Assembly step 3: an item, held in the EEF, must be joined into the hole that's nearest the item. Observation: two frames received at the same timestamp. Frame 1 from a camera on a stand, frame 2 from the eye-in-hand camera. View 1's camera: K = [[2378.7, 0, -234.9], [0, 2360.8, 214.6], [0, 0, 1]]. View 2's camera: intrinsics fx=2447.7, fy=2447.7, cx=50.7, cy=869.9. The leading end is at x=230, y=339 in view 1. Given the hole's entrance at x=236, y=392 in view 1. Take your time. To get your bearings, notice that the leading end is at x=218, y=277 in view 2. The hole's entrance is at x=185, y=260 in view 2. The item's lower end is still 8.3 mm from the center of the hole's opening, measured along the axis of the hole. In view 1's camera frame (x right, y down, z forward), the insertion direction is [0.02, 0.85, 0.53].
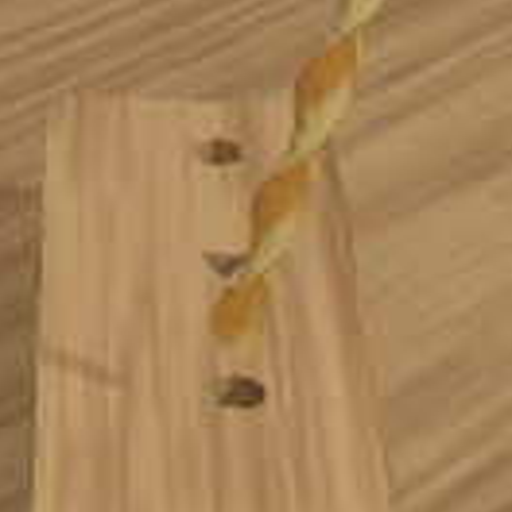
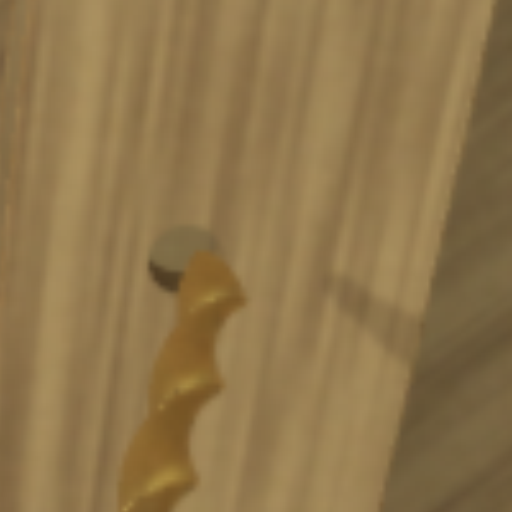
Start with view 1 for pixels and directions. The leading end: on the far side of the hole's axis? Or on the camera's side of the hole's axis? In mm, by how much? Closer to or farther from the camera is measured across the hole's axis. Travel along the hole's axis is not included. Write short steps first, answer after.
View 1: leading end at x=230, y=339, hole at x=236, y=392
View 2: leading end at x=218, y=277, hole at x=185, y=260
Let g be the gap along the axis, d the offset away from view 1's camera, and s the offset to the right in view 1
s ≈ -1.2 mm
In view 1 it looks 5.1 mm out along the axis: 0.81 g + 0.58 d = 5.1
In view 2 it looks 1.7 mm out along the axis: 0.44 g + 0.82 d - 0.37 s = 1.7
Solving: g = 8.4 mm, d = -3.0 mm
Answer: 3.0 mm to the camera's side
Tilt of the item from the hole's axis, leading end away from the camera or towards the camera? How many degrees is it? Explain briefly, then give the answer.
If it were straight, the item would be seen about 56° from end-on
It's seen about 60° from end-on
Its rear end leans 60 - 56 = 4° away from the camera, so its leading end points towards the camera
Answer: 4° towards
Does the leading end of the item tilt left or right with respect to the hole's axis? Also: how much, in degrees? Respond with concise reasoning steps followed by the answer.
Leading end at x=230, y=339
30 mm back along its center line: x=329, y=75
If it were straight, that would be at x=257, y=70
The difference has a component of 72.0 px right
At about 11.2 px/mm, that's 72.0 / 11.2 = 6.4 mm
Its rear end leans asin(6.4 / 30) = 12° that way, so its leading end points left
Answer: 12° left
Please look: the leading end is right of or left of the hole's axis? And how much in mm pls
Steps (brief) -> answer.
Leading end at x=230, y=339, hole at x=236, y=392
Gap along the axis ≈ 8.3 mm
Pushed straight in, it lands at x=223, y=407
Its miss has a component of 11.9 px left
Scale that way ≈ 10.19 px/mm
Offset = 11.9 / 10.19 = 1.2 mm
Answer: 1.2 mm left
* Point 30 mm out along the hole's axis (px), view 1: x=263, y=135
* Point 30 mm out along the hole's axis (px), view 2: x=220, y=450
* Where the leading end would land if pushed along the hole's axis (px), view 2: x=208, y=230
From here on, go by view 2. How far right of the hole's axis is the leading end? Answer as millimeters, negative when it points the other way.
2.2
